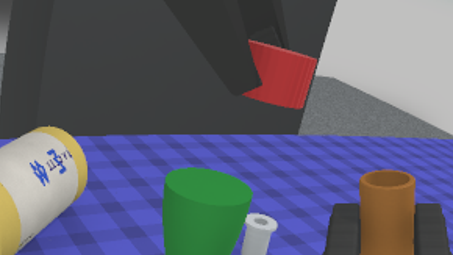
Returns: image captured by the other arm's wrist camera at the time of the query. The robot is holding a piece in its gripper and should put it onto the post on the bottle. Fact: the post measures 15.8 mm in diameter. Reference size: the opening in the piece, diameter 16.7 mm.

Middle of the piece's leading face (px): [266, 97]
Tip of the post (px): [387, 178]
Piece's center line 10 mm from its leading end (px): [276, 63]
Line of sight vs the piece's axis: 83°
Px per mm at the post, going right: 3.5
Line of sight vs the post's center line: 70°
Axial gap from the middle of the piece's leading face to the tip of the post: 22.6 mm
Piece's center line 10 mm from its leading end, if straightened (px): [264, 62]
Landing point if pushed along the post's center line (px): [271, 172]
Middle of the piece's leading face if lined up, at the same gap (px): [387, 100]

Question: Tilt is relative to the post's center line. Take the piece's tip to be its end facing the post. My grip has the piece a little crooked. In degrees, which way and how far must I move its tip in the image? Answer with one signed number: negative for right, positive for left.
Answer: -19°

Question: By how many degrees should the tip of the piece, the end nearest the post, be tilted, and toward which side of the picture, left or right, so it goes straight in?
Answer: 19° to the right

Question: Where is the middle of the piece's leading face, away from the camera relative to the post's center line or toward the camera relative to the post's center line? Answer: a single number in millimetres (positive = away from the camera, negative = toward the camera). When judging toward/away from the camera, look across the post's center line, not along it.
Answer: 9.9

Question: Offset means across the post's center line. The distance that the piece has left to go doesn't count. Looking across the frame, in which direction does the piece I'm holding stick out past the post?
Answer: To the left.

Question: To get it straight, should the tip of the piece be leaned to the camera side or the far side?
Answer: Lean it 6° to the far side.

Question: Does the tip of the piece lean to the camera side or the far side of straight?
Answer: It leans to the camera side, by 6°.
